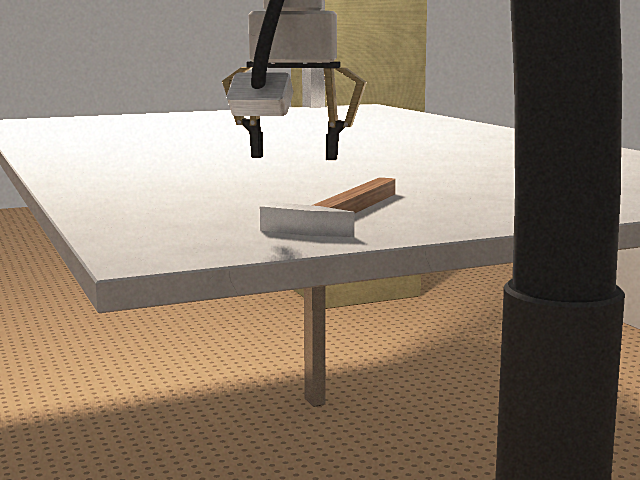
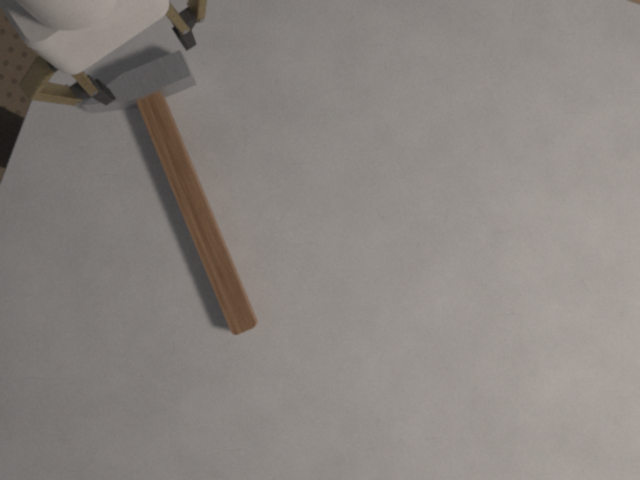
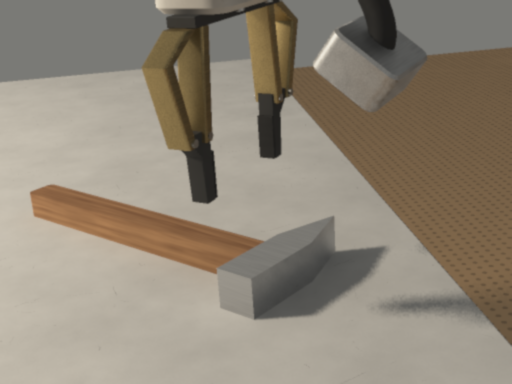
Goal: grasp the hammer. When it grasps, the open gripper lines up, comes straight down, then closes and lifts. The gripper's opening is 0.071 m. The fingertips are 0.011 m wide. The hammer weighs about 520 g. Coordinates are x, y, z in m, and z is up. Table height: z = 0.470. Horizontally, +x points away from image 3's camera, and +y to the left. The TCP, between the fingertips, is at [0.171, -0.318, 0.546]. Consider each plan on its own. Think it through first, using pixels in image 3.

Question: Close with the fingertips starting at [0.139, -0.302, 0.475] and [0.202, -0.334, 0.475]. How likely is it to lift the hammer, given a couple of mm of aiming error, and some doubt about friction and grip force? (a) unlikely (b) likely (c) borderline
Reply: Open fingertips: [220, 308] and [273, 260]
Their height above the table: 0.005 m
Way in: clear.
The fingers overlap it by 0.022 m from their tips.
Width at the pads: 0.060 m
Once gripped, the pads press on it about 10° from head-on.
Weight: about 520 g
Center of mass: [257, 261], 0.018 m horizontally from the middle of where it's gripped
The pads can hold that.
Answer: b

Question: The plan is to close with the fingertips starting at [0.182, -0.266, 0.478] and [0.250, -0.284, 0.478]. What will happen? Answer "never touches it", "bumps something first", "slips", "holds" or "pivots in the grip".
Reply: Open fingertips: [166, 274] and [202, 231]
Their height above the table: 0.008 m
Way in: clear.
The fingers overlap it by 0.012 m from their tips.
Width at the pads: 0.027 m
Once gripped, the pads press on it about 15° from head-on.
Weight: about 520 g
Center of mass: [257, 261], 0.063 m horizontally from the middle of where it's gripped
That's more twist than the pads can resist.
Answer: pivots in the grip

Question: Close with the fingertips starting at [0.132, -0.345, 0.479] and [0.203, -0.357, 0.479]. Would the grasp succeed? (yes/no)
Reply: Open fingertips: [293, 302] and [306, 251]
Their height above the table: 0.009 m
Way in: a finger hits the hammer at [312, 227].
Answer: no

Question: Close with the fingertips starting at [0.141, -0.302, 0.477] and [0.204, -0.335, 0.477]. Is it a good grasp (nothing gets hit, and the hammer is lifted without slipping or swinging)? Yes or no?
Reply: Open fingertips: [221, 303] and [274, 255]
Their height above the table: 0.007 m
Way in: clear.
The fingers overlap it by 0.019 m from their tips.
Width at the pads: 0.059 m
Once gripped, the pads press on it about 10° from head-on.
Weight: about 520 g
Center of mass: [257, 261], 0.018 m horizontally from the middle of where it's gripped
The pads can hold that.
Answer: Yes

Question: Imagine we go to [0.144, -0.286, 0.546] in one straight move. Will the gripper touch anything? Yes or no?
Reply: Path of the gripper's tip: [240, 176] to [182, 195]
Height above the table: 0.076 m to 0.076 m
Nothing is in the way.
Answer: No
